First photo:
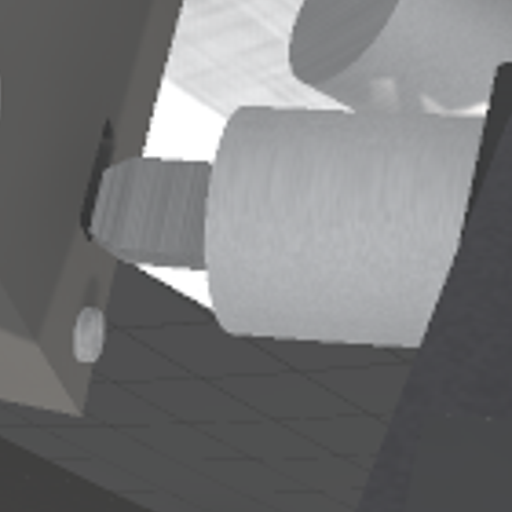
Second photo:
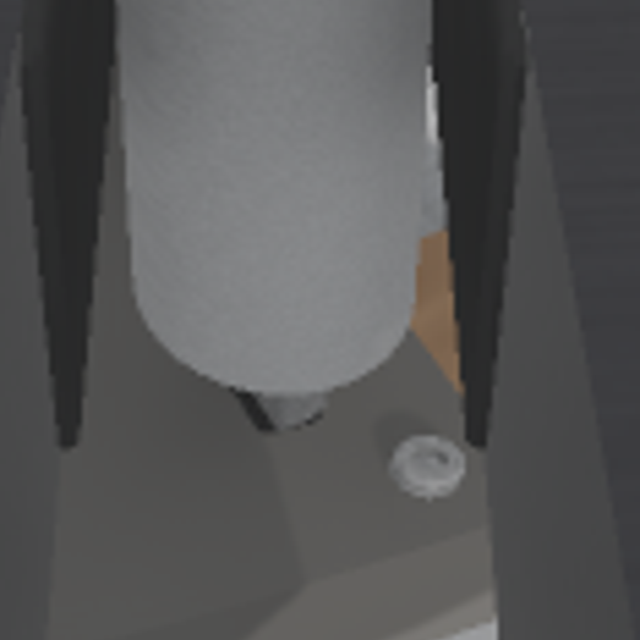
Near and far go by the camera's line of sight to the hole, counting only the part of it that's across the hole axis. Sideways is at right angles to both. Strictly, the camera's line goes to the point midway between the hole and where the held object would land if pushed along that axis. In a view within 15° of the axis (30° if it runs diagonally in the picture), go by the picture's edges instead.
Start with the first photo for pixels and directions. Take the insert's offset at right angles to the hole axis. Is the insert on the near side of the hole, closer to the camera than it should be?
Yes
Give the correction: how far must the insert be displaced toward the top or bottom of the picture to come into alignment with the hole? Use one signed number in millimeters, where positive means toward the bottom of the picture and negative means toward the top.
-2.1 mm
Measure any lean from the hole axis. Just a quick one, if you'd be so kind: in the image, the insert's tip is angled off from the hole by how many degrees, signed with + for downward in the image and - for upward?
+4°
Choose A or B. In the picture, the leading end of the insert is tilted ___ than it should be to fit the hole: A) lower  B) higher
A
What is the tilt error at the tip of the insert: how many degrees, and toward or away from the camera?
8° away from the camera
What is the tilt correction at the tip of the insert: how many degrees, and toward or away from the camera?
8° toward the camera
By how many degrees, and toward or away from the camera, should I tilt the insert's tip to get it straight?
8 degrees, toward the camera.
